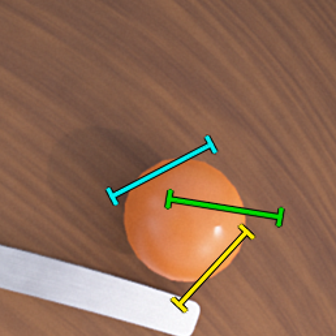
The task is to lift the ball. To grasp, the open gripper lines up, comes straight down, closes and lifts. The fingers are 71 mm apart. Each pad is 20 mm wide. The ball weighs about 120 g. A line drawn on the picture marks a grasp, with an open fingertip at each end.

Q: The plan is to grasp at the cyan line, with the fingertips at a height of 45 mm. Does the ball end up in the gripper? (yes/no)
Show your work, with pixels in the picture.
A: Open fingertips: (112, 196) and (210, 144)
Way in: clear.
The fingers overlap it by 19 mm from their tips.
They meet a corner or a slope.
That's too steep for friction to hold.
Answer: no
